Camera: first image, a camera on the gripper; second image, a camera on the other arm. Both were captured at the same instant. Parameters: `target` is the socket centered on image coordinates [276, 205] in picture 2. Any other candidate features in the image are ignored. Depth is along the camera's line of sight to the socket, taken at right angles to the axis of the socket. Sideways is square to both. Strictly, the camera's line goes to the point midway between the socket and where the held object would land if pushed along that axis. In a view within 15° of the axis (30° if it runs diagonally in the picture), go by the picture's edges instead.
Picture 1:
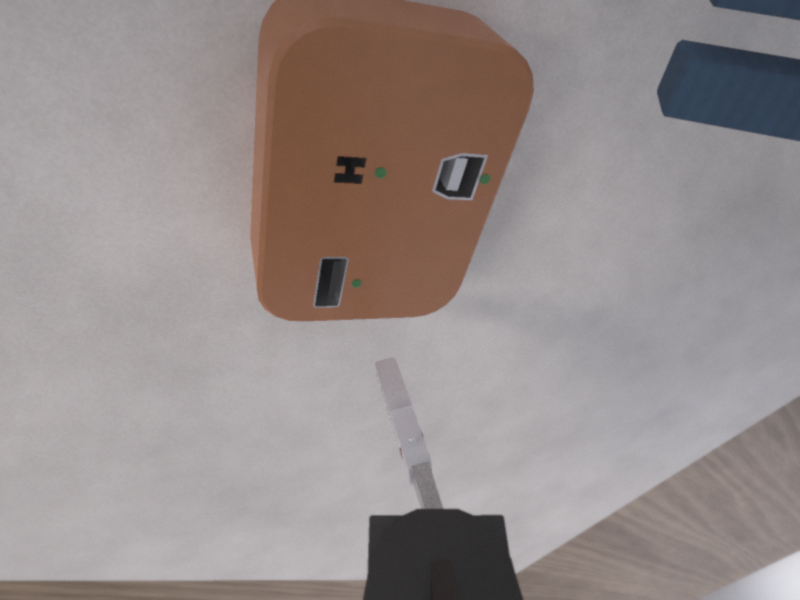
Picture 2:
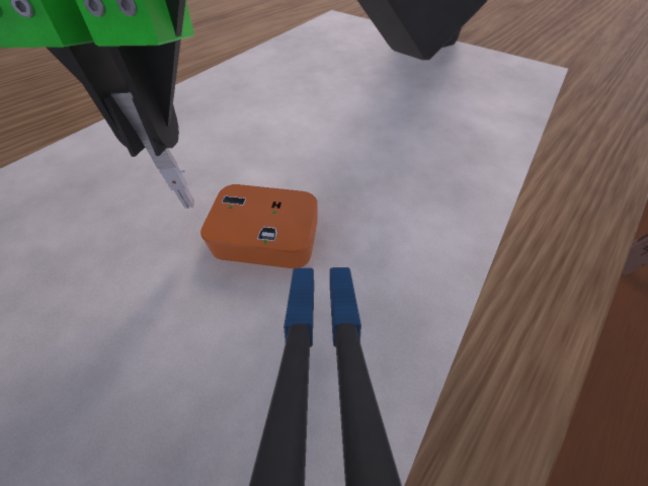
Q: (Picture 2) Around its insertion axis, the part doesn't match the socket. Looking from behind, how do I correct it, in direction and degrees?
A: Clockwise by 17°
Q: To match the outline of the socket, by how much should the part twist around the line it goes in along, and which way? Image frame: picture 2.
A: Clockwise, 17°.
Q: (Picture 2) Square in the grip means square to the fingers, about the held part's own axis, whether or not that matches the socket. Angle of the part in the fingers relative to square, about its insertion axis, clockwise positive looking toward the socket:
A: -5°
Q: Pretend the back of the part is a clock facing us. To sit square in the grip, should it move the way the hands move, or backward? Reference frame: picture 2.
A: It should move the way the hands move, 5°.
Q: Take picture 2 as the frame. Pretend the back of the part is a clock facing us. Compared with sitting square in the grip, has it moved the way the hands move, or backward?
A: It has moved backward, 5°.
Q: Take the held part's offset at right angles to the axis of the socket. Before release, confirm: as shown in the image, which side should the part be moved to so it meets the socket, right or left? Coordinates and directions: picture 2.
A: Right
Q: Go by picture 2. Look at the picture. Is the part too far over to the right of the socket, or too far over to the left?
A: left
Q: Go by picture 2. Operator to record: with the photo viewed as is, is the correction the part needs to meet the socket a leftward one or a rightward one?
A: Rightward
